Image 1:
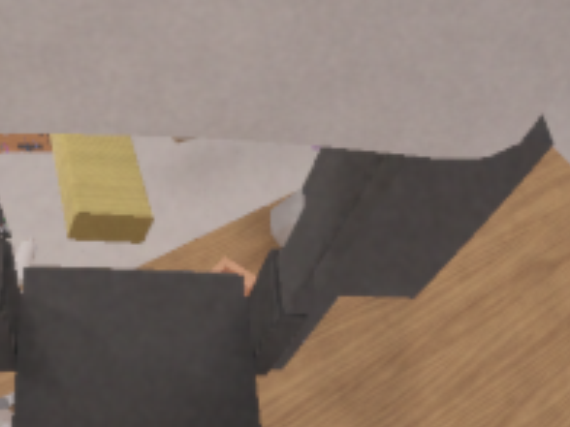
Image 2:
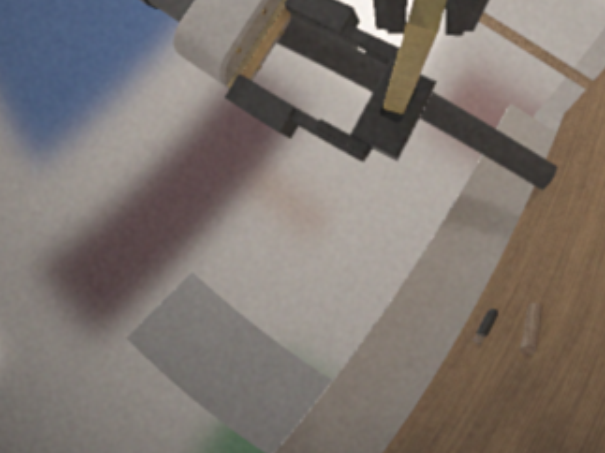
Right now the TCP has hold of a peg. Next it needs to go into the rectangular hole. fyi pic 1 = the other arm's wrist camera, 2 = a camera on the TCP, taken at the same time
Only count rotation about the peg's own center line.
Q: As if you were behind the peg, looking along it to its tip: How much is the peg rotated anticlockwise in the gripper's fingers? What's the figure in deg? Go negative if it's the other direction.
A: -13
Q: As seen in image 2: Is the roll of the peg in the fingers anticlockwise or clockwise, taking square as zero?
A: Clockwise
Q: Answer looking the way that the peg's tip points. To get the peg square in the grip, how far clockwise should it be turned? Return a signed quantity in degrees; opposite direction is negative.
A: -13
